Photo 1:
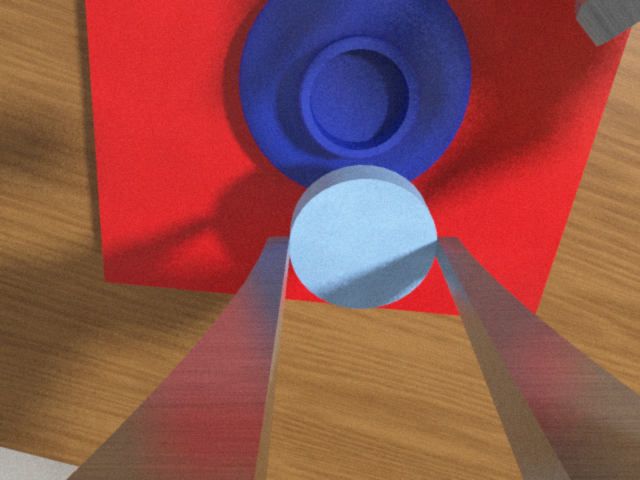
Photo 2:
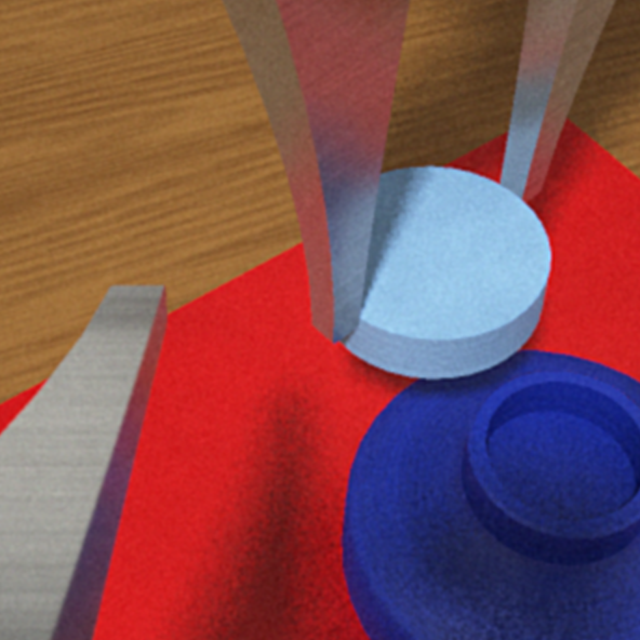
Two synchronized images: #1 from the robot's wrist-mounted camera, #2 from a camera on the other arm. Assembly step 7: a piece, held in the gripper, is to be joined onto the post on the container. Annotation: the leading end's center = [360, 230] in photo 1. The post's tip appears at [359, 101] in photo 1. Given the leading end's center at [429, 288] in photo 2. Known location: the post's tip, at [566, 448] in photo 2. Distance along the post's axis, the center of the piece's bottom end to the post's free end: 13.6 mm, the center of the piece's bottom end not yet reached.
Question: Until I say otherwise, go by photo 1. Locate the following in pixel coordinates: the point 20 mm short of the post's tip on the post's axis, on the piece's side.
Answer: [364, 114]

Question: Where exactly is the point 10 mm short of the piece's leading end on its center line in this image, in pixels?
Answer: [362, 245]

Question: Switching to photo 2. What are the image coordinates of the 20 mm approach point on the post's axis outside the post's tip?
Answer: [586, 388]

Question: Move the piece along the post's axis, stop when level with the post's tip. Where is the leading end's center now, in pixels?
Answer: [422, 331]

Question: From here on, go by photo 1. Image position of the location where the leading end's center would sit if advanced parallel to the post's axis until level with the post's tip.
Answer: [357, 214]

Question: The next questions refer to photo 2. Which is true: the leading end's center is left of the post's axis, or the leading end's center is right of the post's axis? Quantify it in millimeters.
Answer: left, 33 mm

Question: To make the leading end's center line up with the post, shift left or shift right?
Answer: right

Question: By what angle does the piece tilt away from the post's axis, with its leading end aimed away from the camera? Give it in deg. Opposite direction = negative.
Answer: -1.3

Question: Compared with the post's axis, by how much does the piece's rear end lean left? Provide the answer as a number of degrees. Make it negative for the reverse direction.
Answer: +2.6

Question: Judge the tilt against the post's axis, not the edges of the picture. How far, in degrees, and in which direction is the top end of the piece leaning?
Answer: 2.6° to the left

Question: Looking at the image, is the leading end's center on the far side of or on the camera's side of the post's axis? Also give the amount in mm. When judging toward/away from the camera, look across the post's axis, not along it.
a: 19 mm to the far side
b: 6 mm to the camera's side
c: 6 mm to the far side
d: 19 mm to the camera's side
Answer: a
